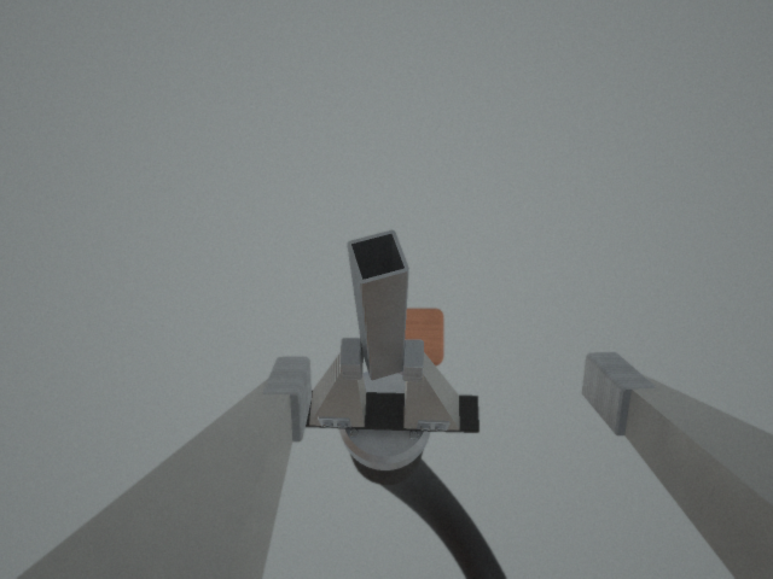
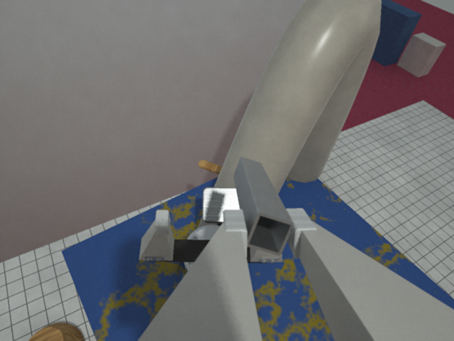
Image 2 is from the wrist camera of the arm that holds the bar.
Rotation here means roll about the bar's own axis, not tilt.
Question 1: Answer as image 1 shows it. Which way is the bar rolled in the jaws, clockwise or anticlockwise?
Anticlockwise
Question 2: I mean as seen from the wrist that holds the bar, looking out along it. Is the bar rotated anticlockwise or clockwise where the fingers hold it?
Clockwise
